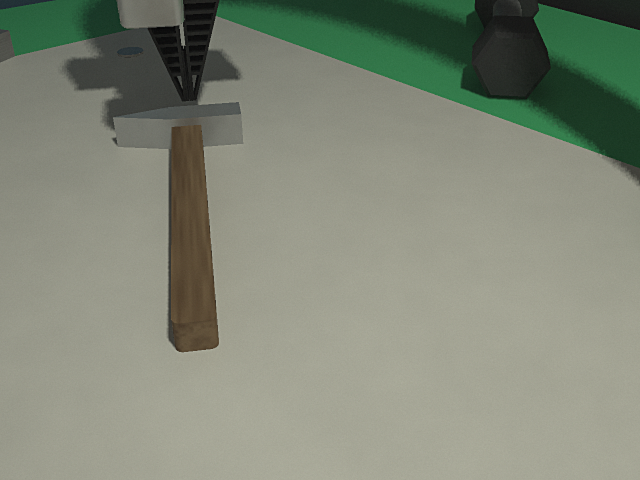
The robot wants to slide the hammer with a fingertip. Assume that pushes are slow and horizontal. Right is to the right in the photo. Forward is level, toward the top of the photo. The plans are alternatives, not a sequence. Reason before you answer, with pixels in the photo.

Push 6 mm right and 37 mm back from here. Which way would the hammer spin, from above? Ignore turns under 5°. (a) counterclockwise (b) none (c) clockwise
Center of mass: [191, 137]
Path: [189, 97] to [190, 119]
The line of the push goes through the center of mass.
That leaves almost no lever to turn it.
Answer: b

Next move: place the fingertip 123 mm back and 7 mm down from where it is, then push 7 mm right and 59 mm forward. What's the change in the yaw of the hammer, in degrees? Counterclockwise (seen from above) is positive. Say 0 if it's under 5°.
Center of mass: [191, 137]
Path: [157, 193] to [186, 147]
The line of the push goes through the center of mass.
The fingertip meets that side 74° from head-on, so it slides along it, and the force ends up right of the center of mass.
That turns it counterclockwise.
Answer: 20

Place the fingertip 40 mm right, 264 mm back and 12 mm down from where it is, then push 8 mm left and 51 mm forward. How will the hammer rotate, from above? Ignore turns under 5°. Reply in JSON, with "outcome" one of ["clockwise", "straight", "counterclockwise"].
Center of mass: [191, 137]
Path: [197, 374] to [194, 298]
Looking along the push, its line passes 2 mm left of the center of mass.
That leaves almost no lever to turn it.
Answer: {"outcome": "straight"}

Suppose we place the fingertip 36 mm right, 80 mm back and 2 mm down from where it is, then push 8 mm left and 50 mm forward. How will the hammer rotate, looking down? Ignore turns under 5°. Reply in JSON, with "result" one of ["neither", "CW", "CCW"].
Center of mass: [191, 137]
Path: [229, 151] to [224, 117]
Looking along the push, its line passes 22 mm right of the center of mass.
Pushing on the right turns it counterclockwise.
Answer: {"result": "CCW"}

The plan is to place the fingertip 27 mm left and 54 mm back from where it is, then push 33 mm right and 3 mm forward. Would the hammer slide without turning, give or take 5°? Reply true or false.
Center of mass: [191, 137]
Path: [133, 131] to [187, 128]
The line of the push goes through the center of mass.
That leaves almost no lever to turn it.
Answer: true
